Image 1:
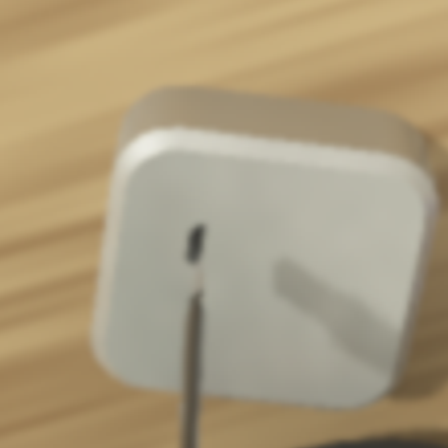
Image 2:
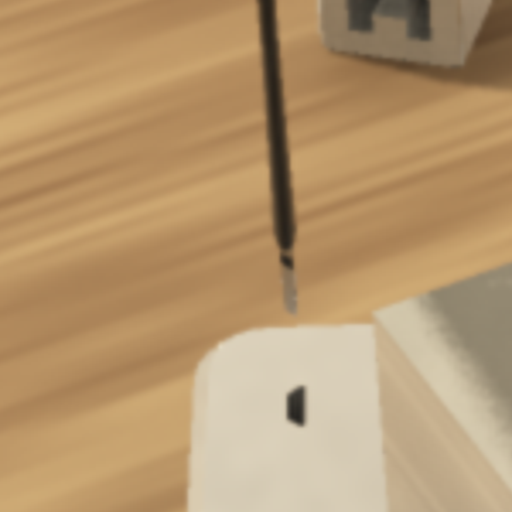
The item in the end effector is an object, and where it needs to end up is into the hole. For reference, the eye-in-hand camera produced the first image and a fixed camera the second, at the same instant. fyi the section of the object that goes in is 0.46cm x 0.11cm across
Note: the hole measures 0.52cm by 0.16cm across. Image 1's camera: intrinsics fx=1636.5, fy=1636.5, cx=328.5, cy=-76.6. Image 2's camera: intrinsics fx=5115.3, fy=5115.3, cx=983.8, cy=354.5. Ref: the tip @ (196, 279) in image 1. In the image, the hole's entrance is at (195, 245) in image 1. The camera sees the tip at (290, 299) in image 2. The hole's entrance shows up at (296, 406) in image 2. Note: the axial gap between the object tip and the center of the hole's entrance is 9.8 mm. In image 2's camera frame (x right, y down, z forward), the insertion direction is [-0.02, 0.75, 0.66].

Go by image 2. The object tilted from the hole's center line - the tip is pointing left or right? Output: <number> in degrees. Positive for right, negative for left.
0

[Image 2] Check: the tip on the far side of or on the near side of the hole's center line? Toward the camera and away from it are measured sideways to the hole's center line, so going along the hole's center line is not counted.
far side

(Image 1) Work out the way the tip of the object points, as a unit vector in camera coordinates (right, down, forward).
[-0.05, -0.35, 0.94]

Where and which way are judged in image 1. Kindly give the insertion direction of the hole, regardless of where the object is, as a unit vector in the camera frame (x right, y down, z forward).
[-0.04, -0.35, 0.94]

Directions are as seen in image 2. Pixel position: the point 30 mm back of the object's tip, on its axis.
(267, 14)

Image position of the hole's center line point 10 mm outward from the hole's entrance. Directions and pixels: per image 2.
(287, 316)

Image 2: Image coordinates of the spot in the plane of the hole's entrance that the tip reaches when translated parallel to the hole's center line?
(298, 386)

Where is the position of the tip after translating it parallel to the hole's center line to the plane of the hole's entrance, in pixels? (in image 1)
(200, 223)
